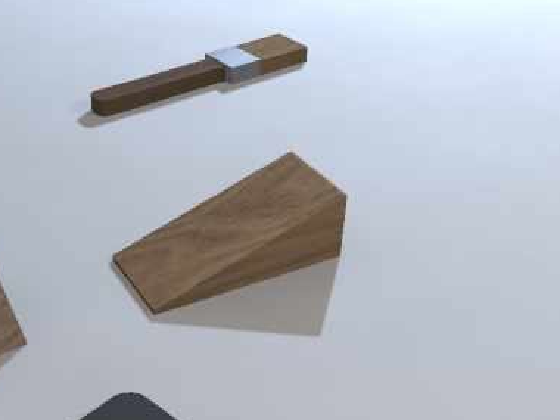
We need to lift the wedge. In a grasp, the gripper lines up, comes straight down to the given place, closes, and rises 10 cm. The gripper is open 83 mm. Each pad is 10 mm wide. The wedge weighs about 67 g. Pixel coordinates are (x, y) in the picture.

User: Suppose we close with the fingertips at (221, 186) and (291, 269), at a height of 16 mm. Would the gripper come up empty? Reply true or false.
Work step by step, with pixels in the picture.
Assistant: Way in: clear.
The fingers overlap it by 12 mm from their tips.
Width at the pads: 51 mm
Once gripped, the pads press on it about 5° from head-on.
Weight: about 67 g
Center of mass: (252, 230), 1 mm horizontally from the middle of where it's gripped
The pads can hold that.
Answer: false
